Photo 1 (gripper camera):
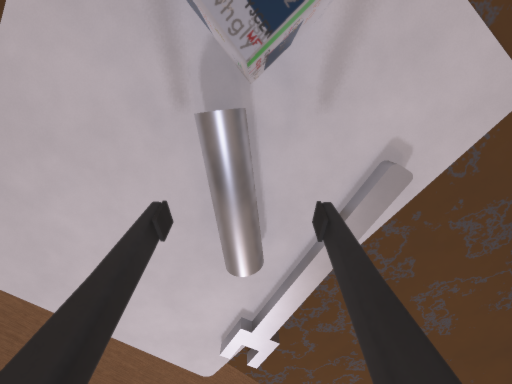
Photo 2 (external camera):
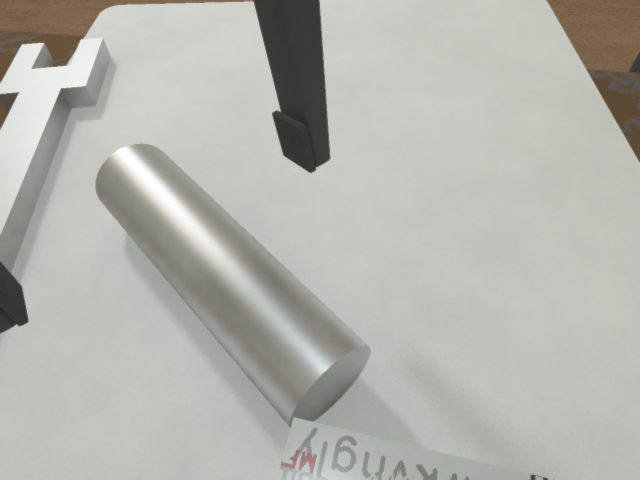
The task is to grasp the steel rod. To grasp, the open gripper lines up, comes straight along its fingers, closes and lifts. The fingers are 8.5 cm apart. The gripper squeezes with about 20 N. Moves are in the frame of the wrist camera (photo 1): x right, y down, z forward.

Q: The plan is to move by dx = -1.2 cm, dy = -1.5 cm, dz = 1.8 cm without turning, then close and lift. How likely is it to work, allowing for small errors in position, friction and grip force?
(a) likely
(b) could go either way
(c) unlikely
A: b
